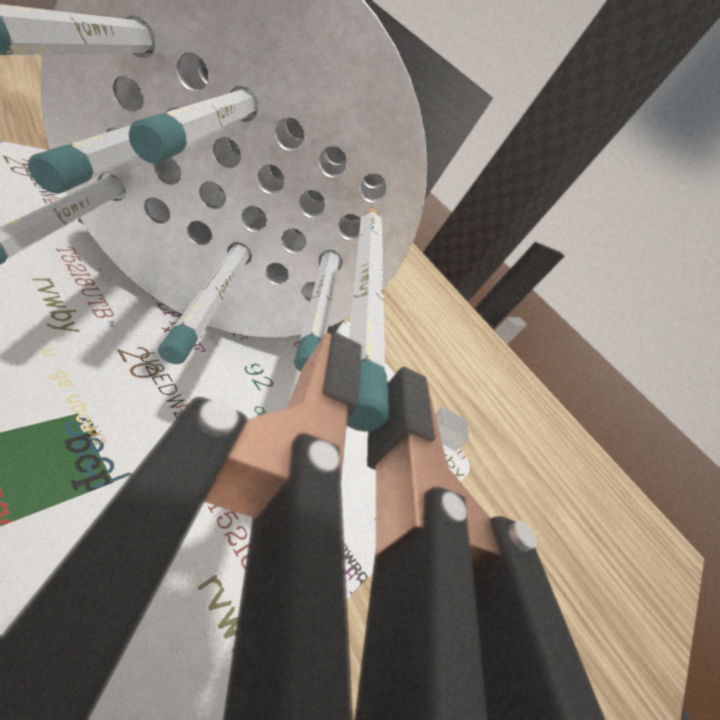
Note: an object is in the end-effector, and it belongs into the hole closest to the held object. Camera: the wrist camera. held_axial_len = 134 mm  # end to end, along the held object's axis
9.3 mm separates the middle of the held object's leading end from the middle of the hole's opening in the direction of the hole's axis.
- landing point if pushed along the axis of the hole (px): (372, 201)
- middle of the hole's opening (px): (373, 187)
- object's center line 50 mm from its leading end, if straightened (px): (370, 250)
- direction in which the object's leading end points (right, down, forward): [0.04, -0.62, 0.78]

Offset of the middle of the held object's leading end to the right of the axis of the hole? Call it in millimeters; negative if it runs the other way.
-0.5
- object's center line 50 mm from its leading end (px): (370, 250)
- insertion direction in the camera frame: [0.04, -0.62, 0.78]
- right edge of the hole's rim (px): (386, 188)
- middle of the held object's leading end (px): (371, 207)

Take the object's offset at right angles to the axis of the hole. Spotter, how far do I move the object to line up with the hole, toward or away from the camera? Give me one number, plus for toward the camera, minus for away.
+6.4 mm
